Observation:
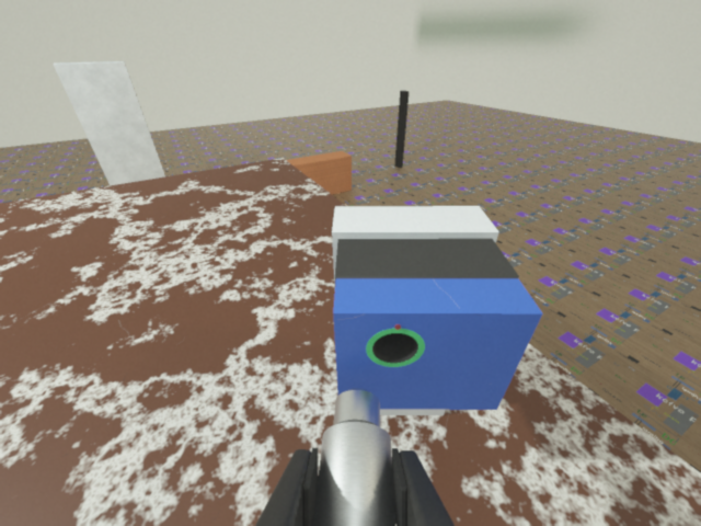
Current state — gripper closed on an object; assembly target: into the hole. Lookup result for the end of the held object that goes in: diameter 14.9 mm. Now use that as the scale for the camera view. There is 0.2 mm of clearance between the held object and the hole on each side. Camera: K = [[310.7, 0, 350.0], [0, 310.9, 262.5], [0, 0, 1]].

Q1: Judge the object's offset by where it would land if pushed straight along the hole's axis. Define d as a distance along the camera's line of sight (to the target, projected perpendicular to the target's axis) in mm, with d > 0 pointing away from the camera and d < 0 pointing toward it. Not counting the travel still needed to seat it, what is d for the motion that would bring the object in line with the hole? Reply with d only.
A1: -14.5

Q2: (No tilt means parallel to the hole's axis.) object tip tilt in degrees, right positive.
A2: 2

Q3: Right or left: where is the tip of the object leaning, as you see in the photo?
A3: right

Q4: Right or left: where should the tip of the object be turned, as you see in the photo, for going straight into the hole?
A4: left

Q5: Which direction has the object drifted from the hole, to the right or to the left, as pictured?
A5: It has drifted to the left.

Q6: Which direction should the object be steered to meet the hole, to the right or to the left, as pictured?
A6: It should be steered to the right.

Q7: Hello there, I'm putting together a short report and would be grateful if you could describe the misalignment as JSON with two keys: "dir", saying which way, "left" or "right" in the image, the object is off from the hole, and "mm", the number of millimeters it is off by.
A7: {"dir": "left", "mm": 13.7}
